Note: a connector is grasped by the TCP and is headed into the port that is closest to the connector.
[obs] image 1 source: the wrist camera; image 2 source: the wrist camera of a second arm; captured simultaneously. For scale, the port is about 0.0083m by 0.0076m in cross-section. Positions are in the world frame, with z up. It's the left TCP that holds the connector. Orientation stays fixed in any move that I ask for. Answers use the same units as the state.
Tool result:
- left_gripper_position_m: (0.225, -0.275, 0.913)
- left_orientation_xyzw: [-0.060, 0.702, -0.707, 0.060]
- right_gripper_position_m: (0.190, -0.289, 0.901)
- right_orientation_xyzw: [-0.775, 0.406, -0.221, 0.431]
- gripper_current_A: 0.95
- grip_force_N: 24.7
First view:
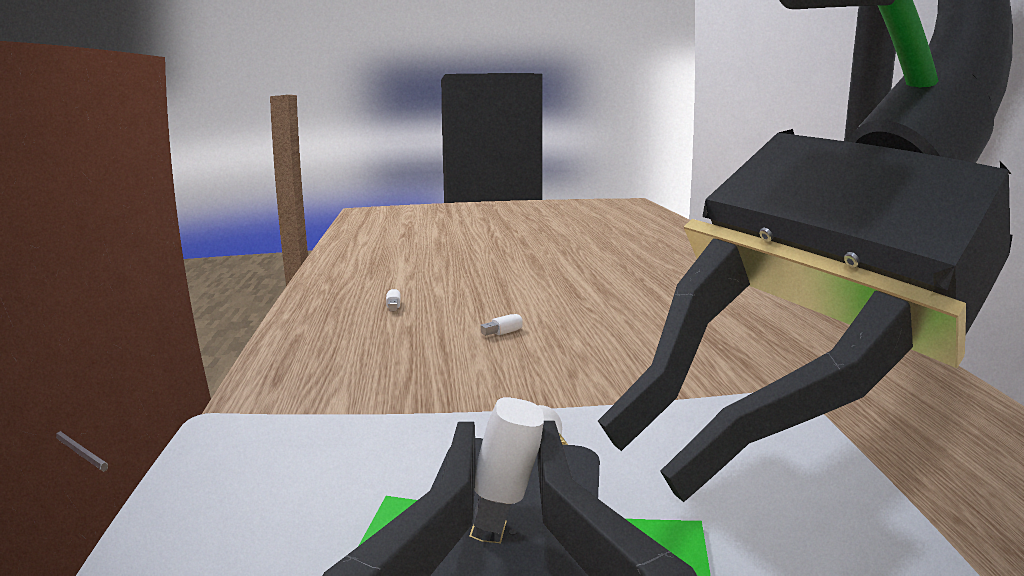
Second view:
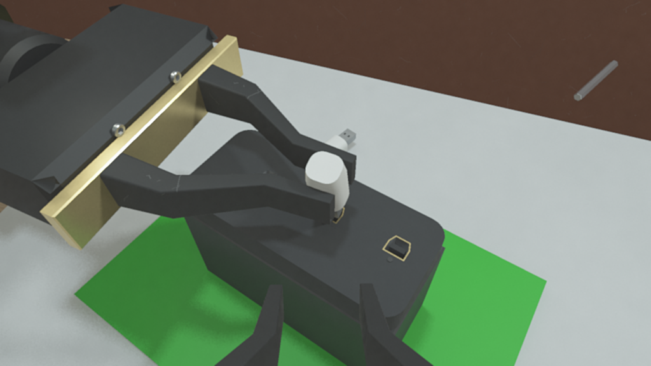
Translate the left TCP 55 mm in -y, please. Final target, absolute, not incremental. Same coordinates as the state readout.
(0.225, -0.330, 0.913)
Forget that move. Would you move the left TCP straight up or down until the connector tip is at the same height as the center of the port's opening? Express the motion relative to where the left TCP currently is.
(0.000, 0.000, -0.003)
